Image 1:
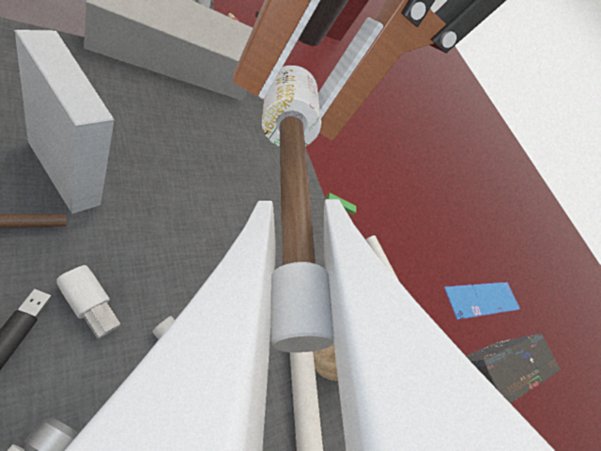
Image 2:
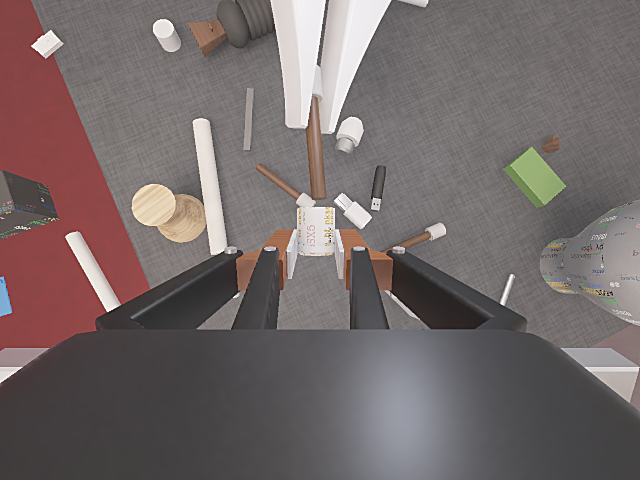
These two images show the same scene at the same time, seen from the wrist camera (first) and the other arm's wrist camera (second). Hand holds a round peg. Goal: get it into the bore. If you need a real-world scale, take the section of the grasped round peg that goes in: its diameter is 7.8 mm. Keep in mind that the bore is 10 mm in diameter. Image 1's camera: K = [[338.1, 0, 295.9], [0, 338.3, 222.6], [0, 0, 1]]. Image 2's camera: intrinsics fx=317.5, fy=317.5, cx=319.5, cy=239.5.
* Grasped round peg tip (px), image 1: (291, 126)
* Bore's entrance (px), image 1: (291, 125)
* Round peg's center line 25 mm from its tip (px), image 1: (294, 186)
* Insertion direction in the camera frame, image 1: [-0.02, -0.75, 0.66]
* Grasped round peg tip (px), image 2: (319, 198)
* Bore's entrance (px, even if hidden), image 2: (316, 208)
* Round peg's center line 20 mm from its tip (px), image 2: (315, 160)
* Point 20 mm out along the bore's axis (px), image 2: (316, 169)
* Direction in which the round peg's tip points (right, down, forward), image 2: [0.09, 1.00, -0.04]
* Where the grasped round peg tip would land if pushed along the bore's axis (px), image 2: (319, 208)
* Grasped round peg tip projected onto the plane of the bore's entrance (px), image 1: (291, 118)
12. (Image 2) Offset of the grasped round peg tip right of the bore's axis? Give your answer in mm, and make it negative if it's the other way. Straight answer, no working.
+2
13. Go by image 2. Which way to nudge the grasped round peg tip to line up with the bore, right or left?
Left
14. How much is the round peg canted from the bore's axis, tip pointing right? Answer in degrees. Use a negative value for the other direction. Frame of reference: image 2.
+5
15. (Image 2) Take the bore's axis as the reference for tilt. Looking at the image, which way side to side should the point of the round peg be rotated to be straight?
Left
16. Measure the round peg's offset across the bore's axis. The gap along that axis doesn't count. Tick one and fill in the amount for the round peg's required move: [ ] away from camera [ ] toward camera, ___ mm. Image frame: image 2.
Away from camera, 2 mm
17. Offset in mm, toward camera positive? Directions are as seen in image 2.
2 mm
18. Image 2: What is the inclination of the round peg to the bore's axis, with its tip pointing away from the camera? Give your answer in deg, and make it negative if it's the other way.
-4
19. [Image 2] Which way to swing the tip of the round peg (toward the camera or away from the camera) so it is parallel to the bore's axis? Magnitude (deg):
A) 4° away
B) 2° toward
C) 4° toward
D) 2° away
A
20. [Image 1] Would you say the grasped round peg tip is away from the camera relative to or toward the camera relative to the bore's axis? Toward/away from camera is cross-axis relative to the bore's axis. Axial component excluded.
Toward
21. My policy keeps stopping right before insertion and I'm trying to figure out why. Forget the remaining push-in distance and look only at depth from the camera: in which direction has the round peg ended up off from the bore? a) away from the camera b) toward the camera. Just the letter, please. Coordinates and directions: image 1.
b
